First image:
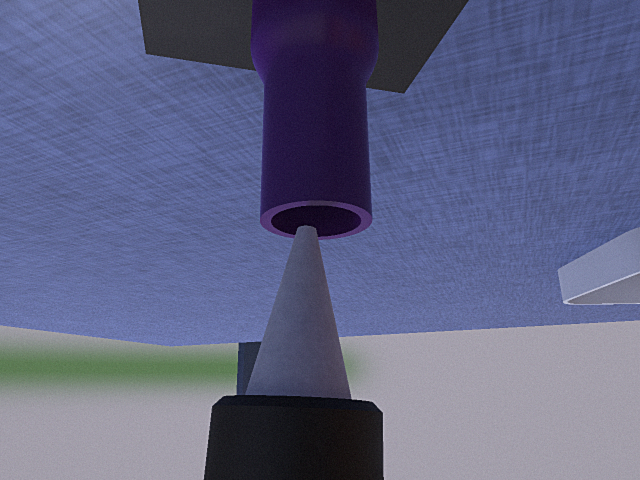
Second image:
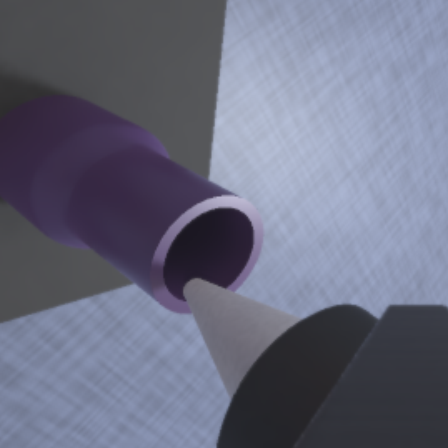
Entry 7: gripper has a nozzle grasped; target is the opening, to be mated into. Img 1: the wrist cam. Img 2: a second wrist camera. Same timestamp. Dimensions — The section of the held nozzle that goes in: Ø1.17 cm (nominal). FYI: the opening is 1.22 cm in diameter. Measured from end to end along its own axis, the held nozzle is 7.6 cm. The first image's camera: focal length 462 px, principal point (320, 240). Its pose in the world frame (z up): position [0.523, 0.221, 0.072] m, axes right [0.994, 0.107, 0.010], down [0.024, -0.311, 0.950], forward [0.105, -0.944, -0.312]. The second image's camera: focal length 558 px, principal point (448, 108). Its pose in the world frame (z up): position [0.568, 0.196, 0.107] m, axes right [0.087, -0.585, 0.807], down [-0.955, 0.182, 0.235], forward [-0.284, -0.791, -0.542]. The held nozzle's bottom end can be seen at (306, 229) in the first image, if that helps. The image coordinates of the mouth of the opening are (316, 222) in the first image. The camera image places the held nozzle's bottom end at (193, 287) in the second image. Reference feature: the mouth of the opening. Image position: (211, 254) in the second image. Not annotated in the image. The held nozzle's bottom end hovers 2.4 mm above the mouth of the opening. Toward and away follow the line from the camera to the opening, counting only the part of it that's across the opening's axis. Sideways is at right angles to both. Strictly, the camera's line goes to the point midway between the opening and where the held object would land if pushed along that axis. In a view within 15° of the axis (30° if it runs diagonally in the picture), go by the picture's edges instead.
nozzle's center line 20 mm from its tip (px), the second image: (299, 387)
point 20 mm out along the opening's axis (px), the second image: (323, 326)
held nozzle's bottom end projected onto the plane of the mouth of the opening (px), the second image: (181, 279)
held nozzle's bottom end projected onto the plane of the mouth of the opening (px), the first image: (306, 211)
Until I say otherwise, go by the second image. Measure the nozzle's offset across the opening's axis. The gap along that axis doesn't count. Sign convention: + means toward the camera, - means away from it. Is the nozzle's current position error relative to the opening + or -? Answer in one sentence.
The error is +.
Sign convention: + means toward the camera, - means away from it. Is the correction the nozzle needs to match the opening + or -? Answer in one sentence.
The correction is -.
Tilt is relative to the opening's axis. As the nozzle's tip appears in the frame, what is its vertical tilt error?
Tip tilted up
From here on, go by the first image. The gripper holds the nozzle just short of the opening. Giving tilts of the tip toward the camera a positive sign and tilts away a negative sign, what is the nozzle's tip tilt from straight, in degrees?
-3.4°
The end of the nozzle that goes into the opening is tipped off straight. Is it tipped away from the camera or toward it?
away
